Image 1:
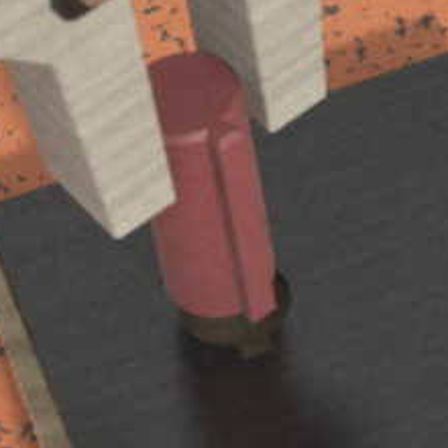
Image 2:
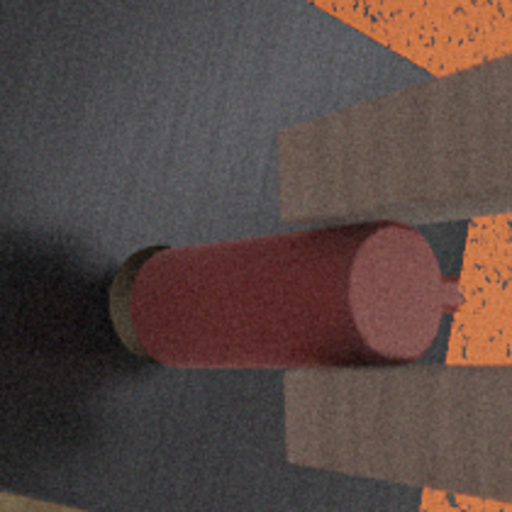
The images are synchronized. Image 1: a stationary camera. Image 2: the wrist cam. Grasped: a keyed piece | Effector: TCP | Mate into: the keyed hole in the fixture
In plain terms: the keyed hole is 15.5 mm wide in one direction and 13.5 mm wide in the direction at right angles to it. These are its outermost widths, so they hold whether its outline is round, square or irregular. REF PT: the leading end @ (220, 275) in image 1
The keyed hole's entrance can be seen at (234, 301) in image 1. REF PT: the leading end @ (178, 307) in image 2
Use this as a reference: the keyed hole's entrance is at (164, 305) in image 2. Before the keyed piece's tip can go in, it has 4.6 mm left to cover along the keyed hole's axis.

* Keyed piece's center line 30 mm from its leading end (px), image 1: (186, 116)
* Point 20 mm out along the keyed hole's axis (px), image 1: (214, 187)
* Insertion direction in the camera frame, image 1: [0.05, 0.71, 0.70]
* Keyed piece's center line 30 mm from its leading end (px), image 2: (367, 295)
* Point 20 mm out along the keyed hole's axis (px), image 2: (264, 285)
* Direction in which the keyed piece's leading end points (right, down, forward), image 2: [-0.68, 0.02, 0.73]
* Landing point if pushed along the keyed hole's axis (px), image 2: (157, 311)
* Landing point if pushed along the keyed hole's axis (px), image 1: (224, 300)

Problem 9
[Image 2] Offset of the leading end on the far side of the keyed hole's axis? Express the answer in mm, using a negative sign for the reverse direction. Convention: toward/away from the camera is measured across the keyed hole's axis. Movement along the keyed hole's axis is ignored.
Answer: -1.0

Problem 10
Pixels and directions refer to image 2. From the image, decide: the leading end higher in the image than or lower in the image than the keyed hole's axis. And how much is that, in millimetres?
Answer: Lower, 0.6 mm

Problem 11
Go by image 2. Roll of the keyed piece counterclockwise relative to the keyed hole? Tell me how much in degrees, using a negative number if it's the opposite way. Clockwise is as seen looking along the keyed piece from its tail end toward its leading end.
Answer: 18

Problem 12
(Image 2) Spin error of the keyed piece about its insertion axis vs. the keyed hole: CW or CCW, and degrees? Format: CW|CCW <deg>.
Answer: CCW 18

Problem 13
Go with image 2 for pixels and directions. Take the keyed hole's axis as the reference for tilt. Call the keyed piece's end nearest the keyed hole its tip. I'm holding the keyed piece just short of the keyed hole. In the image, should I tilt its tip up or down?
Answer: Down

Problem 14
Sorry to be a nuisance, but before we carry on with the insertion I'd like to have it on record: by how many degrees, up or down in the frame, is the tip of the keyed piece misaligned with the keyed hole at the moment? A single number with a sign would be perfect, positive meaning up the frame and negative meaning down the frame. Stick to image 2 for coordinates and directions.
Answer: +4°

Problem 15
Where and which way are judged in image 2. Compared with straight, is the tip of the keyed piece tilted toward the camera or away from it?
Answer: The tip is tilted 3° toward the camera.

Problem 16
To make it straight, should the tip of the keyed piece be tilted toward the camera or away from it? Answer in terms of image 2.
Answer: The tip should be tilted 3° away from the camera.

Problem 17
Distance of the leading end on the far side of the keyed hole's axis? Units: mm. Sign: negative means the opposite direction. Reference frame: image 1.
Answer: 0.4

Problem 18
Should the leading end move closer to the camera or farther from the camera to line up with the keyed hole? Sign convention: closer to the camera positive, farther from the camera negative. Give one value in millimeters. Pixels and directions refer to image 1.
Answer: 0.4

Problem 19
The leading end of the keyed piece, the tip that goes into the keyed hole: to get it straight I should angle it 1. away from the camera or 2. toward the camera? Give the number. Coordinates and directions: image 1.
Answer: 2

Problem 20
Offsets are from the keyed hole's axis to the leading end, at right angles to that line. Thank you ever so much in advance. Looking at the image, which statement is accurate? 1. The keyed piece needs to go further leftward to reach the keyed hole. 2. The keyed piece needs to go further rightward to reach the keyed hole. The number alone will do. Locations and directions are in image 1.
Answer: 2
